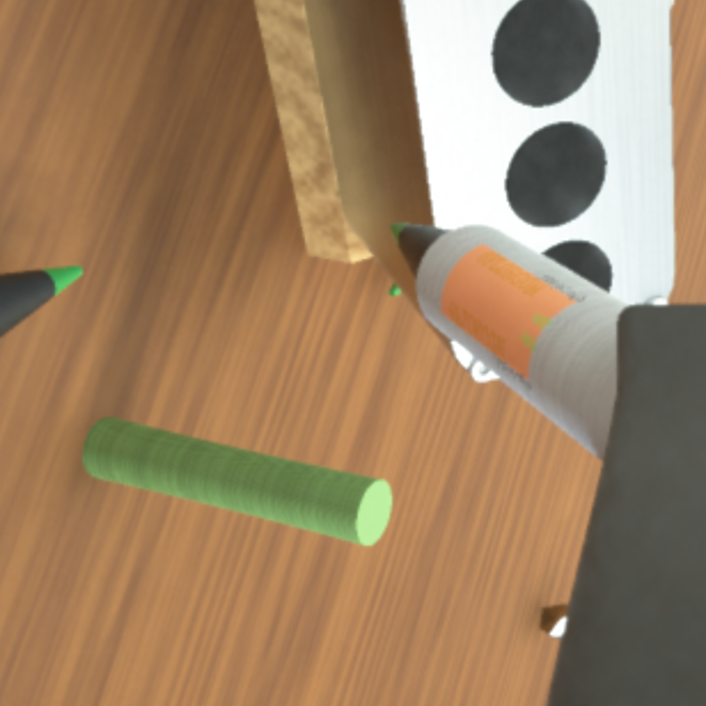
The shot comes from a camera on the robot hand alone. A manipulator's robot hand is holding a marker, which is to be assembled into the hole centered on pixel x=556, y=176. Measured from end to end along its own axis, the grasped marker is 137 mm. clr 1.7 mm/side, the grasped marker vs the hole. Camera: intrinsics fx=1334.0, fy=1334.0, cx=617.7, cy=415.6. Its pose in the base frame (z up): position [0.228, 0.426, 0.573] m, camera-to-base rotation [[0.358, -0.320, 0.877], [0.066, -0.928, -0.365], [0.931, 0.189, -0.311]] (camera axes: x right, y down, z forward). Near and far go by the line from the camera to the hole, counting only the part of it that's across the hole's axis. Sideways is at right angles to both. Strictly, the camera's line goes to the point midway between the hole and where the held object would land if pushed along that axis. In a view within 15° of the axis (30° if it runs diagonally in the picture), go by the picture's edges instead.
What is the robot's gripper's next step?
Tilt the marker's tail end 7° left and 9° away from the camera, pivoting on its leading end. Move the marker 26.0 mm right and 20.1 mm away from the camera. Then slide it straight in.
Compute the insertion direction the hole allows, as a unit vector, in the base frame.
[0.62, 0.19, -0.76]
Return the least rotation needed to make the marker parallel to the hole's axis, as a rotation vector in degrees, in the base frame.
[8, 1, 7]
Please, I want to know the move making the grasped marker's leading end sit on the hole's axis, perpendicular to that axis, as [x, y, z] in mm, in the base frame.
[24.6, 5.2, 21.2]
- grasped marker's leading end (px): [395, 228]
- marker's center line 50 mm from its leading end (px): [521, 315]
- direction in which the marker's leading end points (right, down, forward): [-0.48, -0.35, 0.81]
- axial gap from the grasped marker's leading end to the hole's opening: 6.0 mm
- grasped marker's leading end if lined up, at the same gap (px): [571, 189]
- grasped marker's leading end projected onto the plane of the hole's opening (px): [382, 213]
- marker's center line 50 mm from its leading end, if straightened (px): [523, 377]
